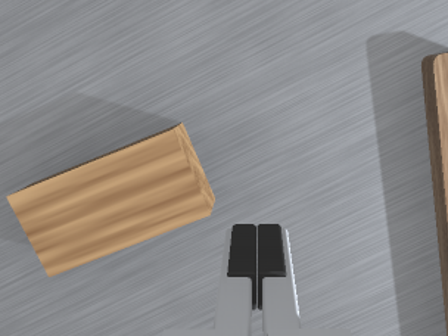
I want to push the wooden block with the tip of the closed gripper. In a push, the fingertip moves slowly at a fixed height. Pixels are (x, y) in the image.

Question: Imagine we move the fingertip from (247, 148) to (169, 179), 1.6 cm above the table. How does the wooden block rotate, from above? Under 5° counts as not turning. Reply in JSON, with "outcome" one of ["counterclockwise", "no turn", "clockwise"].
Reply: {"outcome": "no turn"}

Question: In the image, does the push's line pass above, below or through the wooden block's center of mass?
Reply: Through it

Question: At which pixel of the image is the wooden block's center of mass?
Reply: (117, 197)

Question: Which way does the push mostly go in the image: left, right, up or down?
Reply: left
